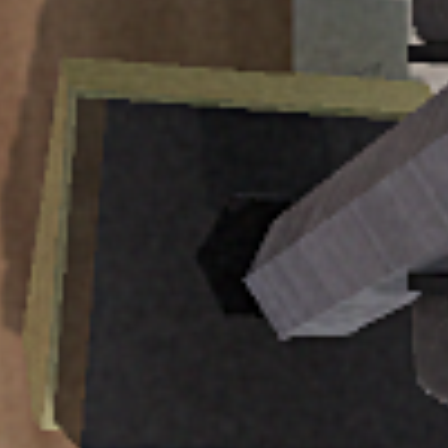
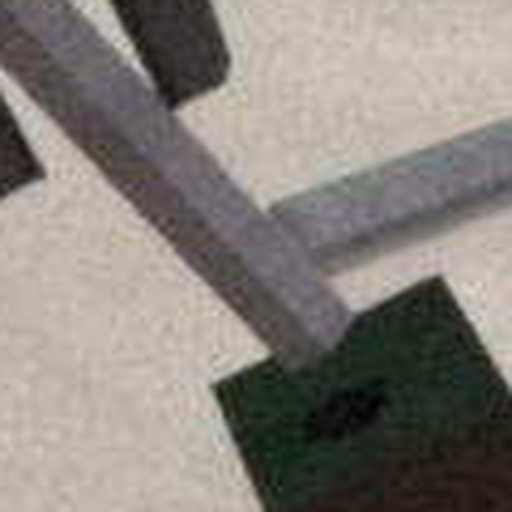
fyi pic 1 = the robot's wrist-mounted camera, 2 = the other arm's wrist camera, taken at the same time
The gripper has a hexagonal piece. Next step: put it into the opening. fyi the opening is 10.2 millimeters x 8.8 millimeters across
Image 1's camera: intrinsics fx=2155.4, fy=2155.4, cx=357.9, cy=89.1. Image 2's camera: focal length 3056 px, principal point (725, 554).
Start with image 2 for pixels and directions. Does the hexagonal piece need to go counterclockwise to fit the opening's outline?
No
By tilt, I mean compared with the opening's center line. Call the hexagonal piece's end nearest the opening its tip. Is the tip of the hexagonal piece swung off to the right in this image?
Yes.
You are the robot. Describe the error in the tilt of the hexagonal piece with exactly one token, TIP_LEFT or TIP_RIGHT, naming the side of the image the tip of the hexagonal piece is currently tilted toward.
TIP_RIGHT
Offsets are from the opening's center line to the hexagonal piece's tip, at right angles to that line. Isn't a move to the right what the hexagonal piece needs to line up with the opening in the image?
No
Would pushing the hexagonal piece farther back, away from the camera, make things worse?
Yes
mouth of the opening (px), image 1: (264, 258)
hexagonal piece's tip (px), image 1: (309, 278)
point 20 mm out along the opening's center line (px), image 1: (334, 281)
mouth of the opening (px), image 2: (345, 410)
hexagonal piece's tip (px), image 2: (315, 334)
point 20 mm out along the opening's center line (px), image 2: (258, 239)
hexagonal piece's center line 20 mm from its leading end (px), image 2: (179, 187)
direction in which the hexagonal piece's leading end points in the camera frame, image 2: [0.54, 0.63, 0.56]
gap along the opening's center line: 0.79 cm
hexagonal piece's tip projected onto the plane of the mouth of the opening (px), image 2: (349, 400)
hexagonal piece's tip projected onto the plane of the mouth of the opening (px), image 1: (282, 269)
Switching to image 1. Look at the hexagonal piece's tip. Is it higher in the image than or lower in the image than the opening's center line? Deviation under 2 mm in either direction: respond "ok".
ok
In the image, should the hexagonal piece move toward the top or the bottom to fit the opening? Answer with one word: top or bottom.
top
